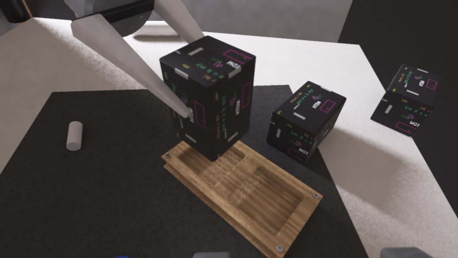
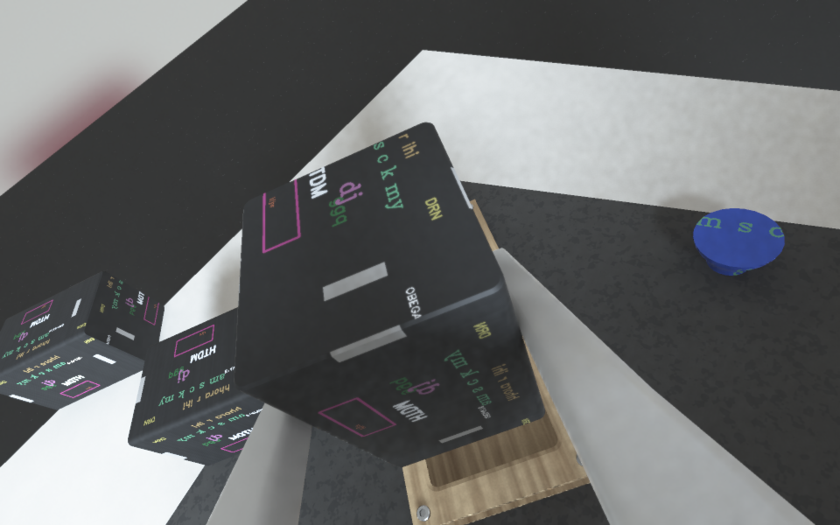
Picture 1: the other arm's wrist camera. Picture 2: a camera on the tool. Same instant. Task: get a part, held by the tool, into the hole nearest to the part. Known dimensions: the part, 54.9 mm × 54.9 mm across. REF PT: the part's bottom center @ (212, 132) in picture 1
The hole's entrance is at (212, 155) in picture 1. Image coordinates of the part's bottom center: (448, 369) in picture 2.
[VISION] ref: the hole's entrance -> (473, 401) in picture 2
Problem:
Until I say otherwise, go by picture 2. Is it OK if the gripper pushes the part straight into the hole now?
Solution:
Yes. It's lined up and straight, so push it straight in.
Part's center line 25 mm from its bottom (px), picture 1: (211, 114)
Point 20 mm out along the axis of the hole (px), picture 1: (212, 144)
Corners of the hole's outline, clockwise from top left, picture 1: (176, 156), (211, 130), (247, 154), (213, 186)
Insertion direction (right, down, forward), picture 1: [-0.04, 0.71, 0.71]
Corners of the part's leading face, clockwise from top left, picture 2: (372, 334), (491, 287), (545, 415), (396, 467)
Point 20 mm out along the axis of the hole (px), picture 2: (461, 386)
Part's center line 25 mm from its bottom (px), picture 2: (427, 343)
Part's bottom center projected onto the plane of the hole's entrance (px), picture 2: (473, 401)
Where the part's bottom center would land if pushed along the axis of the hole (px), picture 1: (212, 155)
